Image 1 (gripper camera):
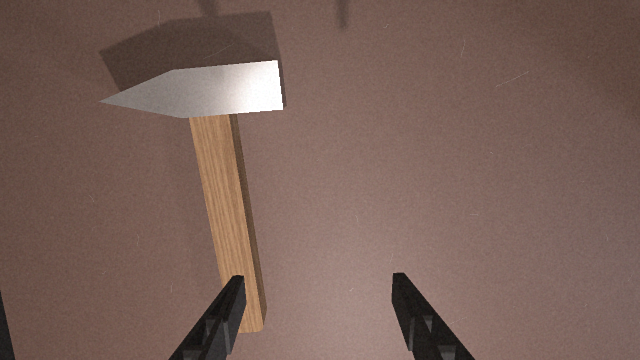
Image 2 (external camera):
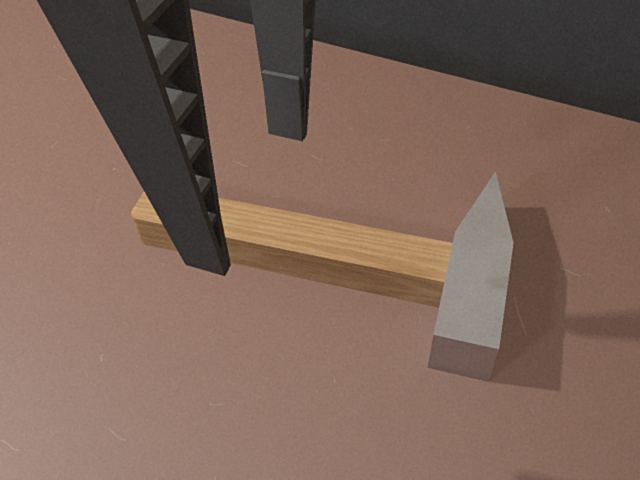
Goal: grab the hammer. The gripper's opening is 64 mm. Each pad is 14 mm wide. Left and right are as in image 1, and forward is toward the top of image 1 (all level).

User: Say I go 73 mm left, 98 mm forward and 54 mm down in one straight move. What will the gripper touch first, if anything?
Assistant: Nothing
